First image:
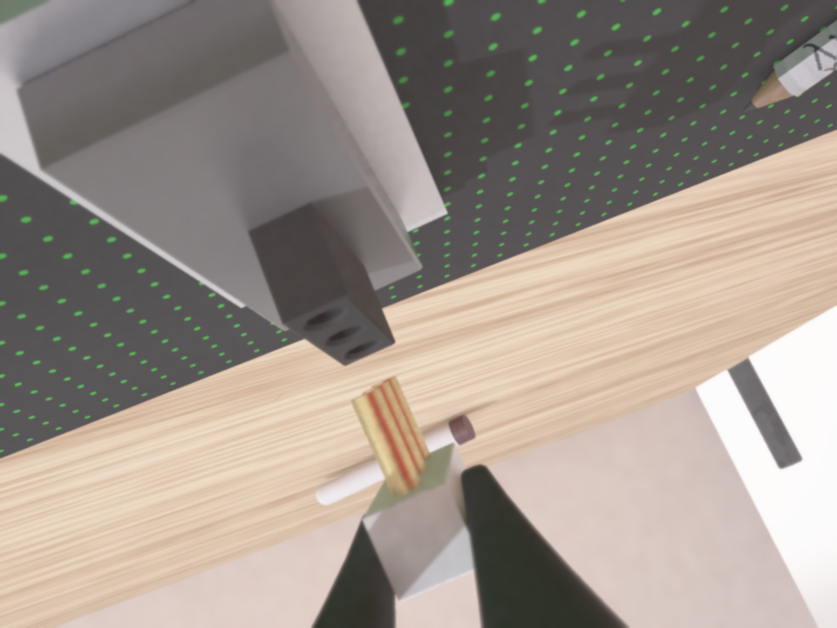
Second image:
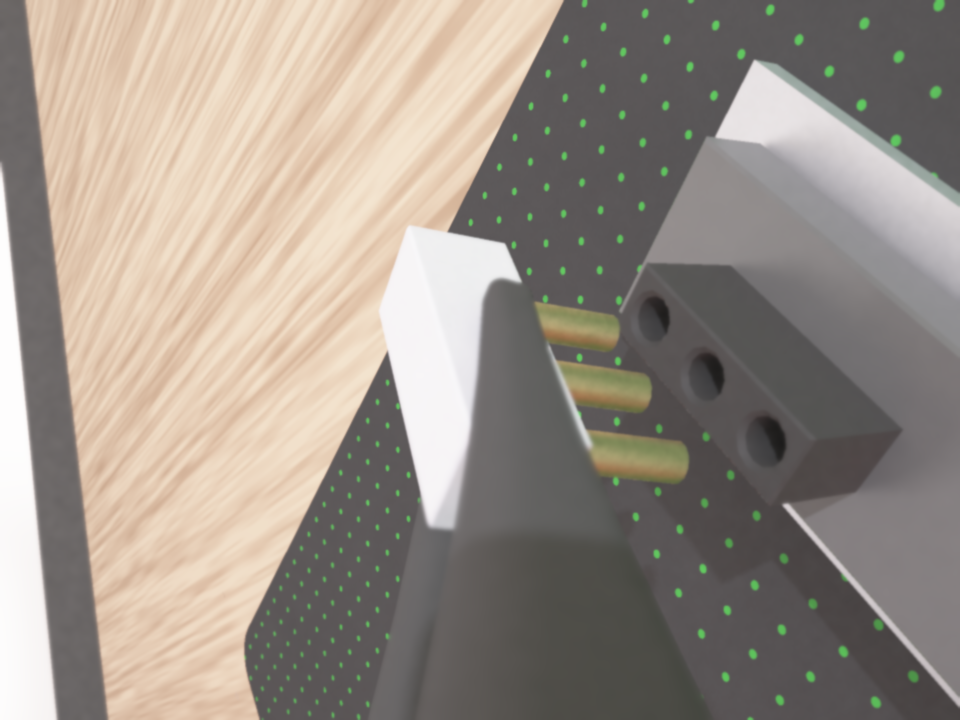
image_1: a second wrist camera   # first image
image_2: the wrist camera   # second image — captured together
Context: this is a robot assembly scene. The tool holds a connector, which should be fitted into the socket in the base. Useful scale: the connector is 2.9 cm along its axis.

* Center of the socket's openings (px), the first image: (346,336)
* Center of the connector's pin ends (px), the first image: (374,387)
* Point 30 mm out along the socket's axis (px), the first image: (413,506)
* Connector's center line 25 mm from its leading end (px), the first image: (437,528)
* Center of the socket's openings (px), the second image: (702,376)
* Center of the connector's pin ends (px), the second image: (640,393)
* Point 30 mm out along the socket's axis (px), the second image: (506,388)
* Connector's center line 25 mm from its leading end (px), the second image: (447,366)
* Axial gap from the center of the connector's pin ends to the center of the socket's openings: 10 mm
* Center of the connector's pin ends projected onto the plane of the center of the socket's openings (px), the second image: (700,389)
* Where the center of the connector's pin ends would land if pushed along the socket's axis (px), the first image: (352,331)
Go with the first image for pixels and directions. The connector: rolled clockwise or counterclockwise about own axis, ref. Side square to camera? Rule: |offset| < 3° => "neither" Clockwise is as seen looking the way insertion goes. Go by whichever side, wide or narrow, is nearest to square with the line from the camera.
Counterclockwise
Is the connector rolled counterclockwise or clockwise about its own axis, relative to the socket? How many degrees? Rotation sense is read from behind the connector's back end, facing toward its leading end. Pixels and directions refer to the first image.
0°
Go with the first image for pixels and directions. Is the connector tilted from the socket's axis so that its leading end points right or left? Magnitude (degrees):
Left, 2°
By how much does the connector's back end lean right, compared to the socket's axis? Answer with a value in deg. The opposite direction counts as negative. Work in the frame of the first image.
2
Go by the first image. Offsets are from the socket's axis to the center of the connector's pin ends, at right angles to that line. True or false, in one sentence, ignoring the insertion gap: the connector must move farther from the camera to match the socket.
True, it must move farther from the camera.
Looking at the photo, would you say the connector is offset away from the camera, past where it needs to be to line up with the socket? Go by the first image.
No
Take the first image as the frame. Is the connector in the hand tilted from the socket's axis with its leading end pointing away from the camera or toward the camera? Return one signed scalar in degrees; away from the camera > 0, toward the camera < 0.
-15
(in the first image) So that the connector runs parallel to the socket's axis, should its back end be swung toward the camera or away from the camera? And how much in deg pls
Toward, 15°
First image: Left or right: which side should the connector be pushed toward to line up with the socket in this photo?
left
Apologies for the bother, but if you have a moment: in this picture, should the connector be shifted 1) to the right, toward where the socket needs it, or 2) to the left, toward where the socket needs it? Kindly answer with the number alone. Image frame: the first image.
2
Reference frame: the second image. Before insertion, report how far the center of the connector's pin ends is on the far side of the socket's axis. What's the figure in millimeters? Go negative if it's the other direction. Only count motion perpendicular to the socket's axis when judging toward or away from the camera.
0
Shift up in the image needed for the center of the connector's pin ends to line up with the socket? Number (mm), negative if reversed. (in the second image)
2
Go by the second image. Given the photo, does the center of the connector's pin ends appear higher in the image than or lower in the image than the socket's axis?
Lower
